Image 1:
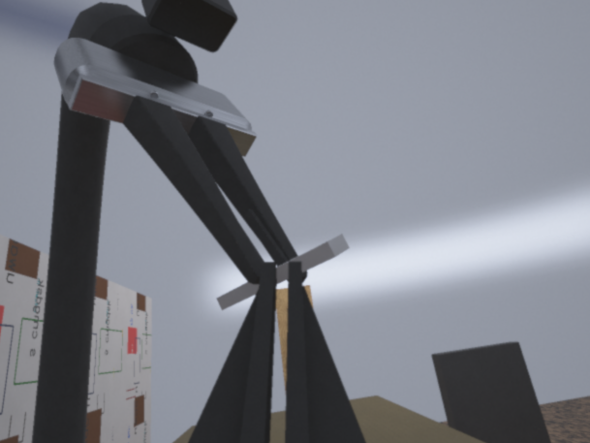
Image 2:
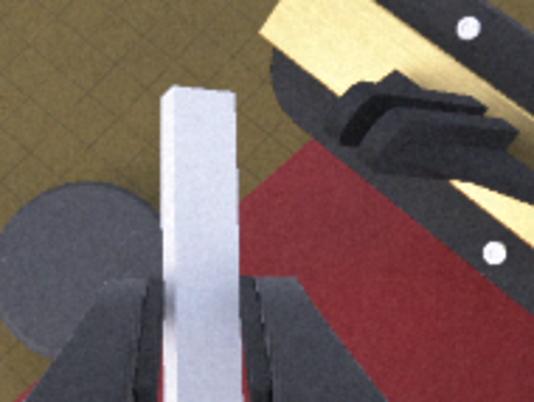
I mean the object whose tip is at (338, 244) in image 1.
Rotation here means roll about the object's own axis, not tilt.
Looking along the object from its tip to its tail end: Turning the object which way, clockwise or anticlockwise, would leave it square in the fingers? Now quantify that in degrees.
Clockwise, 21°

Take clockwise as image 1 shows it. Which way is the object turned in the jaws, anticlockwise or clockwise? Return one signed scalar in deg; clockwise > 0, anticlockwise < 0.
-21

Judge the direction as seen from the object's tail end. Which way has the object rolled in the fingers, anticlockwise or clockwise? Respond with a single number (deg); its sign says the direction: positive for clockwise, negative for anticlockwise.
21

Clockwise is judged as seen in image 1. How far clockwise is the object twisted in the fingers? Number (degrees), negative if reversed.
-21
